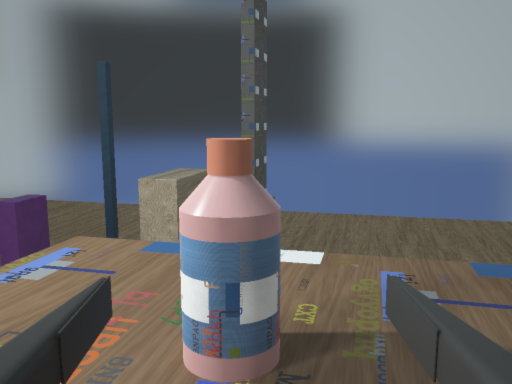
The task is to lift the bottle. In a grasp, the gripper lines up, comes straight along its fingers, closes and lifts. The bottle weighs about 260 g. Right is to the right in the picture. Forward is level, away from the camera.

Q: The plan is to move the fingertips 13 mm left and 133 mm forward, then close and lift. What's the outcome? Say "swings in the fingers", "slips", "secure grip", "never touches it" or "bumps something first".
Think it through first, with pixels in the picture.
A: Open fingertips: [158, 213] and [305, 213]
Their height above the table: 98 mm
Way in: clear.
The fingers overlap it by 24 mm from their tips.
Width at the pads: 60 mm
Once gripped, the pads press on it about 15° from head-on.
Weight: about 260 g
Center of mass: [230, 270]
The pads can hold that.
Answer: secure grip
